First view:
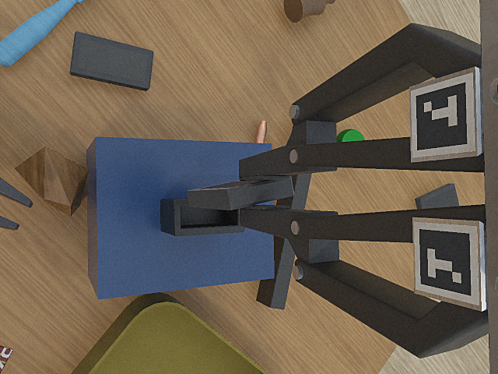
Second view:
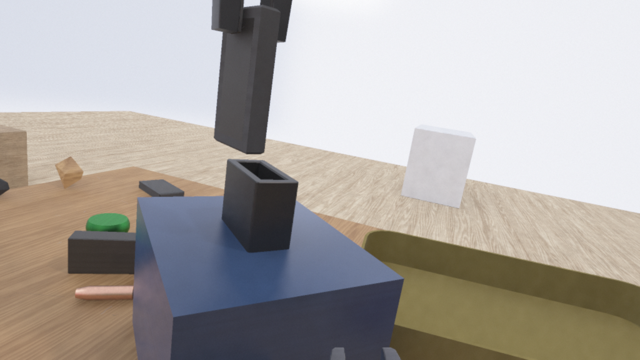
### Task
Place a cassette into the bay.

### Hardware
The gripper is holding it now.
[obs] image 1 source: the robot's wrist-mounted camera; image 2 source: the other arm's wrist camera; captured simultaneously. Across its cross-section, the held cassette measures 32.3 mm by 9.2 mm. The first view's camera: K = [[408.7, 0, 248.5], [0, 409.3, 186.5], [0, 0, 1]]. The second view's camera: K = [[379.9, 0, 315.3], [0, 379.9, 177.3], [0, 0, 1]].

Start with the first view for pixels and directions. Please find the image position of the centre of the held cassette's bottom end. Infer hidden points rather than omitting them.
[214, 193]
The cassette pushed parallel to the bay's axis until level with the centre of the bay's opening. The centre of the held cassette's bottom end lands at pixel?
[207, 193]
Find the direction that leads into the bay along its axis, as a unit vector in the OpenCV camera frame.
[-0.43, 0.02, 0.90]
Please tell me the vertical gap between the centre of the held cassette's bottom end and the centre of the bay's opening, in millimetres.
10.9
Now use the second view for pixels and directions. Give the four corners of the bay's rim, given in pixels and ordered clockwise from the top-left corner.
[237, 160], [259, 161], [287, 179], [261, 179]
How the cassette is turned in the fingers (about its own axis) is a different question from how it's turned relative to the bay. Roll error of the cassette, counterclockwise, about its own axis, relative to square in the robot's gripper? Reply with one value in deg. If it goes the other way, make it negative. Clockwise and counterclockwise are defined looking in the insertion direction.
10
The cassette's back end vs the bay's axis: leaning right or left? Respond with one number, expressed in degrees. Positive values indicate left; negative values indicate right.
0
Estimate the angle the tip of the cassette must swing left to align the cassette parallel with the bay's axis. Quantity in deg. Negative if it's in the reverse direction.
0
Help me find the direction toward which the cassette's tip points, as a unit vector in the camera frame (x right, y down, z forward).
[-0.15, 0.96, 0.23]
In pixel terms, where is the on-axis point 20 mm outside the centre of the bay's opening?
[265, 129]
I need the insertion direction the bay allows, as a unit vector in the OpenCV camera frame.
[-0.15, 0.96, 0.23]
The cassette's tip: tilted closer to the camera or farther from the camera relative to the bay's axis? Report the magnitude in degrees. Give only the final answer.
0 degrees
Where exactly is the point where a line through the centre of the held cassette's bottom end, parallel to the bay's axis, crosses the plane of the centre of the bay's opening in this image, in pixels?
[235, 169]
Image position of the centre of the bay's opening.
[260, 169]
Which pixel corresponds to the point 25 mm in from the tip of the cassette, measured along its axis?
[242, 93]
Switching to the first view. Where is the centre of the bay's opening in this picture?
[210, 216]
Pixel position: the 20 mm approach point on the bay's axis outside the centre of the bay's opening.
[223, 217]
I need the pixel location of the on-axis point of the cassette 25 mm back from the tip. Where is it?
[231, 193]
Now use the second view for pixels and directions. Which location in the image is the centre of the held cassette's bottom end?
[237, 147]
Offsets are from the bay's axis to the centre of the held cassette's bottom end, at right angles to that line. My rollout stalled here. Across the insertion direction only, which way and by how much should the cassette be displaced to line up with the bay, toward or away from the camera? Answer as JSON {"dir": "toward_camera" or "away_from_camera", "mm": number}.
{"dir": "away_from_camera", "mm": 6.4}
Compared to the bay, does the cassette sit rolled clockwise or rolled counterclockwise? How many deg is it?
10 degrees counterclockwise
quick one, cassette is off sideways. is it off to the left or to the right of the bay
to the left
